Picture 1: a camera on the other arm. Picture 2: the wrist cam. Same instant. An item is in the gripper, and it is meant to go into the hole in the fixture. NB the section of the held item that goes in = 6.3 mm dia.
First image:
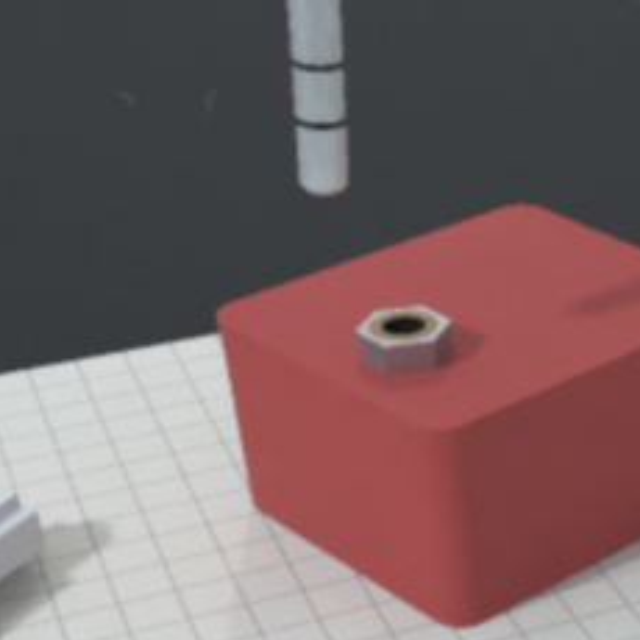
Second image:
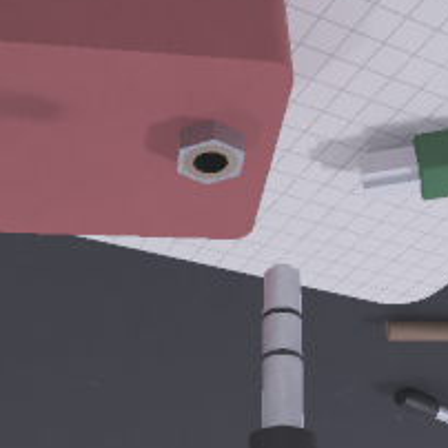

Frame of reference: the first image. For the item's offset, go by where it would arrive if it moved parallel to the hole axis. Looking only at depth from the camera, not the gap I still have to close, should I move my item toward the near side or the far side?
Toward the far side.
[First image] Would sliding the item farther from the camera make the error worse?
No
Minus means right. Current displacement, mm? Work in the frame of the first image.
8.3 mm
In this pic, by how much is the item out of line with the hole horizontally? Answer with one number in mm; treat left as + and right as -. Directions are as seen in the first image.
+8.3 mm
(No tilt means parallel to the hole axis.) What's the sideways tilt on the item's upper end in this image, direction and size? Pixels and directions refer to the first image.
Right, 5°
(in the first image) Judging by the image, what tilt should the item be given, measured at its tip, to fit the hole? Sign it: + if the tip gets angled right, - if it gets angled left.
5°
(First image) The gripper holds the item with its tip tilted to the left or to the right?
The tip is tilted to the left.
